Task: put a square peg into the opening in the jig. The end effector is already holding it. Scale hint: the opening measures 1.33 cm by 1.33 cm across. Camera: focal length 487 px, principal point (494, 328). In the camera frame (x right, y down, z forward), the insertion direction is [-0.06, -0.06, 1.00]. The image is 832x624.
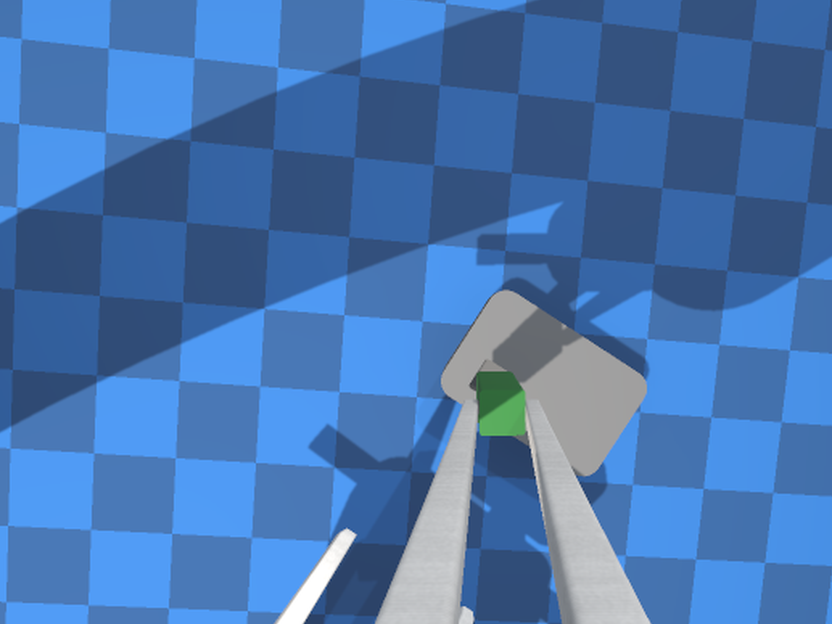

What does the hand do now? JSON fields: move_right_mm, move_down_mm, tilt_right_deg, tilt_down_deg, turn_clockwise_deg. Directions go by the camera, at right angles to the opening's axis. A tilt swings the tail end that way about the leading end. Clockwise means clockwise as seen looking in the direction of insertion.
{"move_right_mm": -0.1, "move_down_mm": 0.0, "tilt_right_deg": 0, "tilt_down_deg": 0, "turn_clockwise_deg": 33}
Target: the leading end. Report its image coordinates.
(494, 390)
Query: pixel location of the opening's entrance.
(491, 381)
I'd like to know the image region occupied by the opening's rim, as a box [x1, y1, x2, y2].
[467, 357, 515, 404]
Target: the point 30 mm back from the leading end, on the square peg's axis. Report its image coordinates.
(501, 409)
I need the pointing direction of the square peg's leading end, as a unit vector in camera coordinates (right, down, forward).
[-0.06, -0.06, 1.00]
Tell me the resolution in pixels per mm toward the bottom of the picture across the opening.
2.5
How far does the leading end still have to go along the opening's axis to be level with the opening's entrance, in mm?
Hard to tell from nearly end-on: roughly 10 to 30 mm. A side view would settle it.
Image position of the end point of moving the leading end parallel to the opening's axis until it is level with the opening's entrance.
(491, 381)
